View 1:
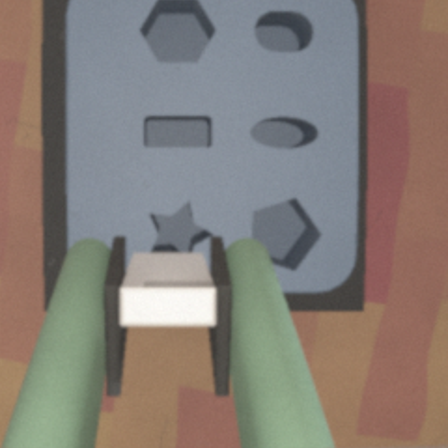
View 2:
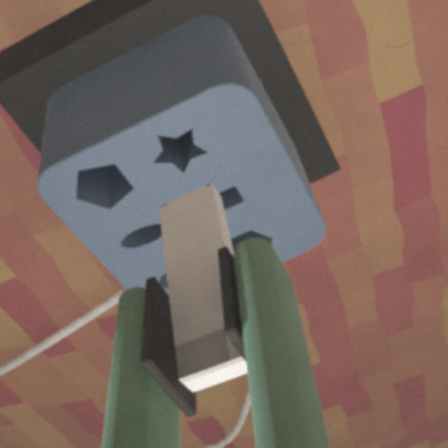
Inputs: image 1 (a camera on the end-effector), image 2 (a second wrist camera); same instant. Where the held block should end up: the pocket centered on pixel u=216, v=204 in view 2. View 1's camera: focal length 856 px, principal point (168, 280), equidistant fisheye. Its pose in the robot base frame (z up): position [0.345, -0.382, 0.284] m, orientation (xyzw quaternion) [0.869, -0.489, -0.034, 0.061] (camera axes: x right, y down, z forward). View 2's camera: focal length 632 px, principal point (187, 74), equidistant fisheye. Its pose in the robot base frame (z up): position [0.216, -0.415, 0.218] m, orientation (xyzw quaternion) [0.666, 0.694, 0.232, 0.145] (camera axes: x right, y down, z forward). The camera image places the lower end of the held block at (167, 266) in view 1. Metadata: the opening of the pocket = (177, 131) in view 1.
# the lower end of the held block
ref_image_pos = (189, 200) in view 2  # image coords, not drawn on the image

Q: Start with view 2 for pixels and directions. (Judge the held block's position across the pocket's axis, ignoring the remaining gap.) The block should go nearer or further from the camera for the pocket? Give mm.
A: Further, 29.3 mm.
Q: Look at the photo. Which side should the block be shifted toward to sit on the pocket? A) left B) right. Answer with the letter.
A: B
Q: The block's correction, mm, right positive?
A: 7.1 mm
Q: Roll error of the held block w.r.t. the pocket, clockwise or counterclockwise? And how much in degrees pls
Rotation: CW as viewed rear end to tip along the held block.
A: 0 degrees
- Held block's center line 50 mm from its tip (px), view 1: (167, 304)
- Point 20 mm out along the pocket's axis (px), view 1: (179, 128)
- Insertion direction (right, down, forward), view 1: [0.00, -0.14, 0.99]
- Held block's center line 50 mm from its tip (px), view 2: (217, 364)
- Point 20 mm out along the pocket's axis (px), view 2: (225, 249)
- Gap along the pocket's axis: 27.3 mm
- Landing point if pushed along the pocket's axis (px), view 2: (179, 136)
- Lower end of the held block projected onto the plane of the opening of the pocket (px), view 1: (167, 252)
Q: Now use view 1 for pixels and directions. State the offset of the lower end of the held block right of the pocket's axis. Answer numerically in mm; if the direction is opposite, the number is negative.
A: -2.5
